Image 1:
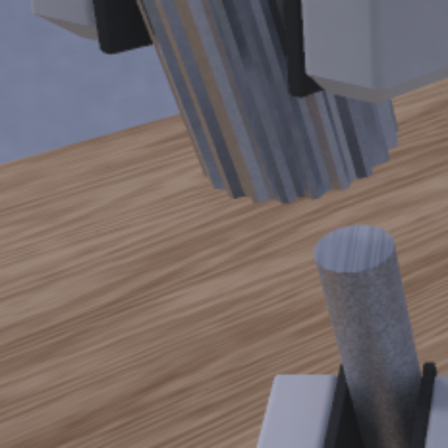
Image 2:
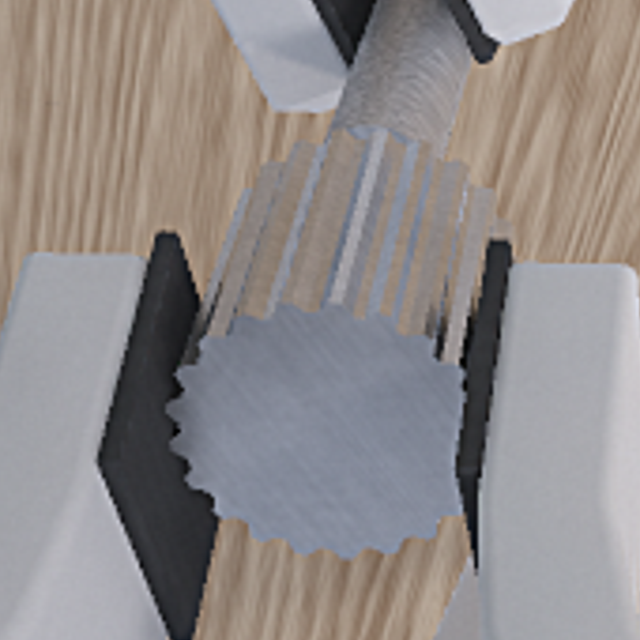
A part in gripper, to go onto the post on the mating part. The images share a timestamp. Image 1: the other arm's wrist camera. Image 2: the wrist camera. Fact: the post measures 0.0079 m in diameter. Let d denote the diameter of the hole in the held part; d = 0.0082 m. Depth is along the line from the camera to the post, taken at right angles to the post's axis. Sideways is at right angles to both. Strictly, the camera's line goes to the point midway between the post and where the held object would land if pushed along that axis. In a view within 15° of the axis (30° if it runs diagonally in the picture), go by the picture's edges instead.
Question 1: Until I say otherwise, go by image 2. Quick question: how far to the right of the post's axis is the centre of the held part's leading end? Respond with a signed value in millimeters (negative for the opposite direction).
+1.5
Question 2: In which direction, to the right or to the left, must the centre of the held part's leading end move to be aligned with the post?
Left
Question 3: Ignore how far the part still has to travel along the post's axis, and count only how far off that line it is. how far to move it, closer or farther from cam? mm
farther, 2.1 mm
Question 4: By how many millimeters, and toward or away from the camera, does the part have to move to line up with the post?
2.1 mm away from the camera.
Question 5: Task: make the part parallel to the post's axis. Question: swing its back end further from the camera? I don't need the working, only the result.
Yes
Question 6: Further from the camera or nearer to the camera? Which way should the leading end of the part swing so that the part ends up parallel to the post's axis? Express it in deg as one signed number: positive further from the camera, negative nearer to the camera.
-2.4
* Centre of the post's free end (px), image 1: [354, 248]
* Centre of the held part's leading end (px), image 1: [301, 147]
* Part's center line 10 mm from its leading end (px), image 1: [269, 44]
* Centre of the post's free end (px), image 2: [375, 176]
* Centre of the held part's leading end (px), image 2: [376, 254]
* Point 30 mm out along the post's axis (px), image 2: [284, 453]
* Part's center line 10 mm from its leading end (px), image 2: [353, 342]
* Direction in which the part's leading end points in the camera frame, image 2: [-0.05, -0.58, 0.81]
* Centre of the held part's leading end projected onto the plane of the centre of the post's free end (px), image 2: [405, 159]
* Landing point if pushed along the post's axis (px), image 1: [327, 251]
